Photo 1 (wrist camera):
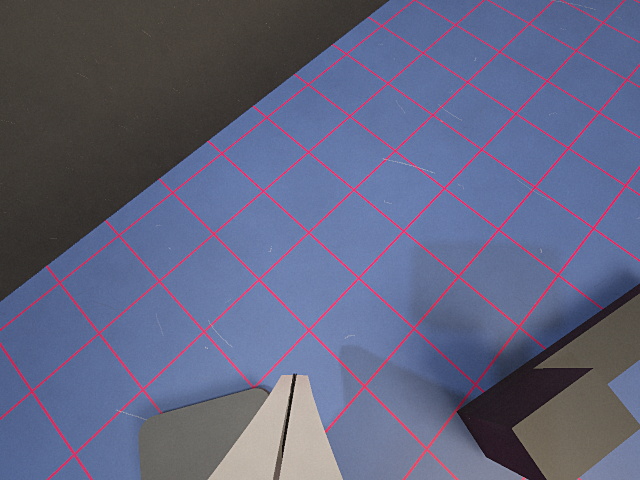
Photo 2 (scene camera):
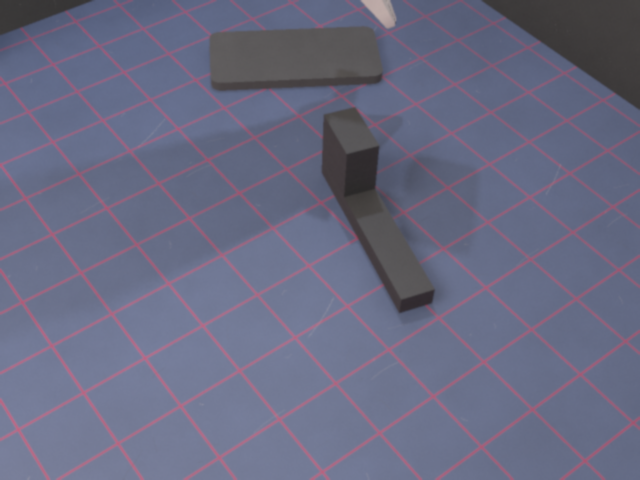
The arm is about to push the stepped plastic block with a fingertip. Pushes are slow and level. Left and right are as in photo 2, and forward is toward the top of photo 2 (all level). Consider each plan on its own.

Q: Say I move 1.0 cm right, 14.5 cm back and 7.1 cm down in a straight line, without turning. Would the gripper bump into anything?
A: Yes.

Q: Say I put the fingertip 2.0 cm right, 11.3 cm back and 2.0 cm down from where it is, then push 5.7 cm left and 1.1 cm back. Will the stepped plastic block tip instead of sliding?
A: Yes

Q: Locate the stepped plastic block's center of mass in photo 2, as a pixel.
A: (362, 192)

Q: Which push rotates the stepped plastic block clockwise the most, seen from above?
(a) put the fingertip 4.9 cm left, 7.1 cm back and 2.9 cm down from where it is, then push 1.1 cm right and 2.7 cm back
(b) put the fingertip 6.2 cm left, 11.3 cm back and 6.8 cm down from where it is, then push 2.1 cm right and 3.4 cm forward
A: (b)

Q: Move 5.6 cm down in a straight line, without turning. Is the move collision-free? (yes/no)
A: yes
